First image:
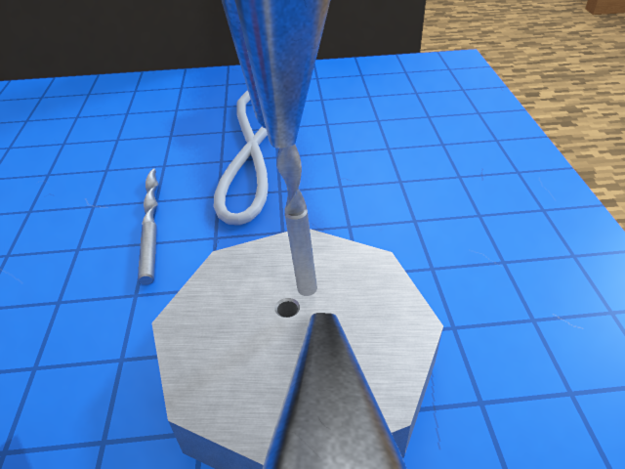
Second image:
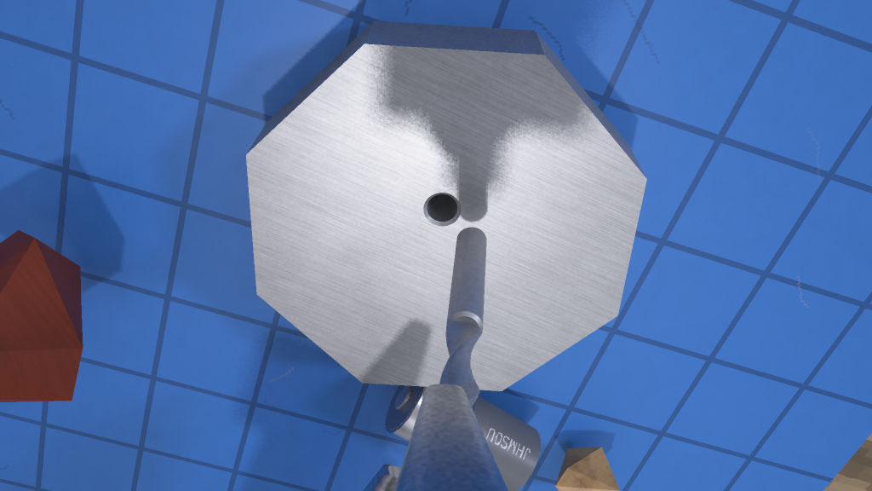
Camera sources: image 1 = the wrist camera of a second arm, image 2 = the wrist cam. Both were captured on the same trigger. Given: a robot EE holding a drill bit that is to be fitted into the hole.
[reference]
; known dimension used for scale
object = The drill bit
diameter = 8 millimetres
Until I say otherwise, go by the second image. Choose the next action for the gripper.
Swing the drill bit's rear end 3° right, pivoting on its leading end. Shift the drill bit 8.1 mm left and 3.4 mm to the near side. Then push it straight in.
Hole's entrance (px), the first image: (287, 307)
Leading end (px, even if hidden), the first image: (307, 289)
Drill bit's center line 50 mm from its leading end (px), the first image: (292, 191)
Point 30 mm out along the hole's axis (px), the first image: (282, 256)
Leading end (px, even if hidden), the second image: (471, 239)
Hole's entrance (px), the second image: (442, 209)
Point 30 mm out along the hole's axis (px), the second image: (439, 265)
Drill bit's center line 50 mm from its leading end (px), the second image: (462, 350)
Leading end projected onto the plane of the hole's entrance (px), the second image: (471, 220)
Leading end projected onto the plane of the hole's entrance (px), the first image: (308, 306)

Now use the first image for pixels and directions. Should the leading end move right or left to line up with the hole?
Left
